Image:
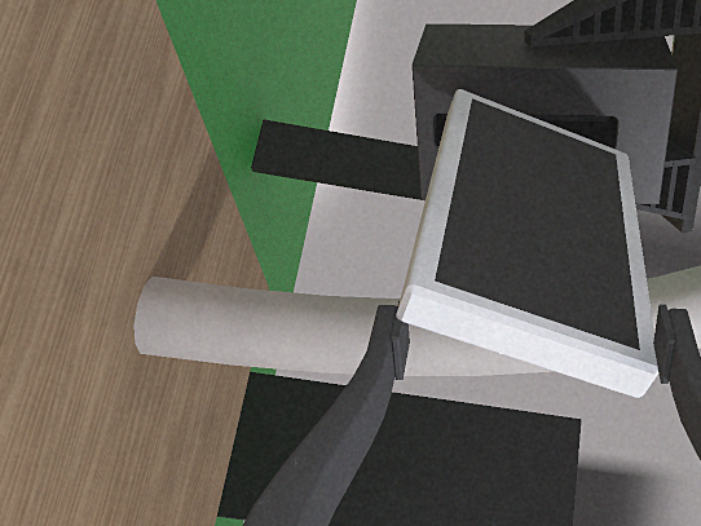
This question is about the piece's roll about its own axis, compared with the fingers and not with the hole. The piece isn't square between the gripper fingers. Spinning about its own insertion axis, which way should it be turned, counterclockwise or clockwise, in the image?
counterclockwise

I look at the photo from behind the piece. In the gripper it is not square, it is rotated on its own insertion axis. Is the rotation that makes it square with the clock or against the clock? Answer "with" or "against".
against

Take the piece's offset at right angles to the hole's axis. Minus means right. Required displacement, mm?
4.7 mm

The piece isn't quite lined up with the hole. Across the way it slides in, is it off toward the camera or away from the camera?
toward

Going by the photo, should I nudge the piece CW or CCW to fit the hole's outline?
Nudge it 21° CCW.

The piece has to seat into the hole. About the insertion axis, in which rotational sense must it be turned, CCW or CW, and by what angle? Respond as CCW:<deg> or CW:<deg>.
CCW:21
